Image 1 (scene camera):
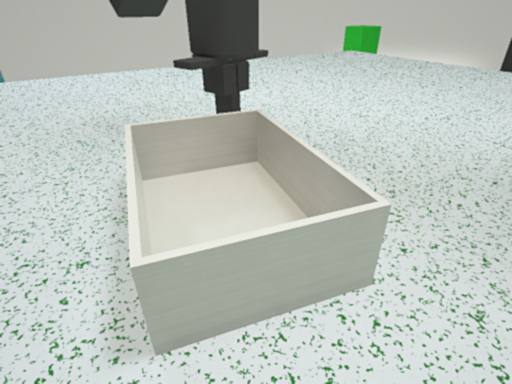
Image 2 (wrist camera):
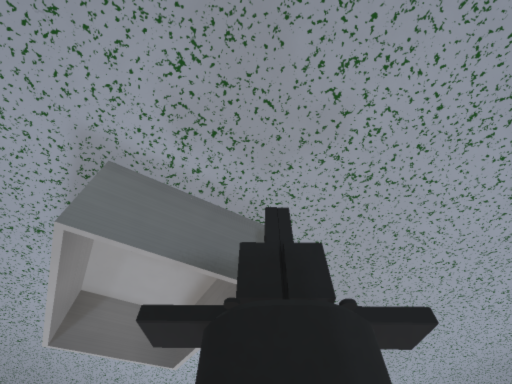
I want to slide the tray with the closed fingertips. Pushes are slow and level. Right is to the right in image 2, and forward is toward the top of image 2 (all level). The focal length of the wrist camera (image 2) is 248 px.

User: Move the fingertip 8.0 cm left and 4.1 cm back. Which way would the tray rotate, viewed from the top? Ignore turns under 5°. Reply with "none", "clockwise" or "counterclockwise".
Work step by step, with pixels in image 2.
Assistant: The push goes from [275, 223] to [144, 269].
In image 2, it goes mostly left.
The center of mass is at [152, 280]. Projected to the push's height, it's at [144, 303].
The push's line passes above the center of mass.
Pushing left, above the center of mass, turns it counterclockwise.
Answer: counterclockwise

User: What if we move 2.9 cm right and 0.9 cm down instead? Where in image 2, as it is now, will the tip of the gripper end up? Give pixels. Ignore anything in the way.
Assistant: [329, 212]

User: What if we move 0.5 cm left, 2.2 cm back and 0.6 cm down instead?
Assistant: [264, 242]

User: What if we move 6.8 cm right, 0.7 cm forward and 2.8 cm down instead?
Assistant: [390, 181]

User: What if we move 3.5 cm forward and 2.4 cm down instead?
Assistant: [276, 140]

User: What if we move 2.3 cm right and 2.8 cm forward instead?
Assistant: [331, 179]
